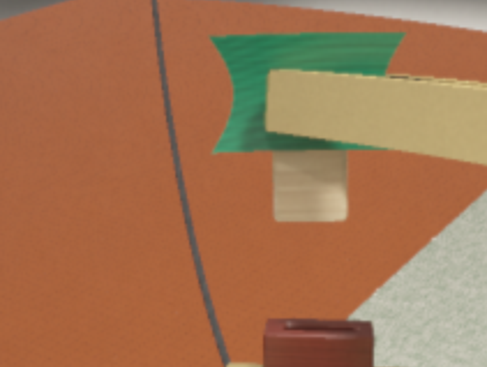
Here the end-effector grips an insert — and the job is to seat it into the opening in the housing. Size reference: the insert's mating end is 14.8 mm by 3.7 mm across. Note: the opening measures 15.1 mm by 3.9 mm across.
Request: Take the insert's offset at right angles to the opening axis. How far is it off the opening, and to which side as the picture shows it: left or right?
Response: 2.4 mm to the left
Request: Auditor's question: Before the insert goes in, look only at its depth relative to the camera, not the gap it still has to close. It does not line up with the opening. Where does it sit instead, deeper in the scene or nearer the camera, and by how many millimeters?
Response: Deeper in the scene, 8.1 mm
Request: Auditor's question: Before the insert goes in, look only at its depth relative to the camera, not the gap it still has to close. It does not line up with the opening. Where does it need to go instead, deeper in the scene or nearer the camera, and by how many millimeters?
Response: Nearer the camera, 8.1 mm
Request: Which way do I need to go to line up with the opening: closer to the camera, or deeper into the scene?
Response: Closer to the camera.
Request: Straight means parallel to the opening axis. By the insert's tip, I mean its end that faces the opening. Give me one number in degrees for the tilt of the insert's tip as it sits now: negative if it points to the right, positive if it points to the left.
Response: -2°
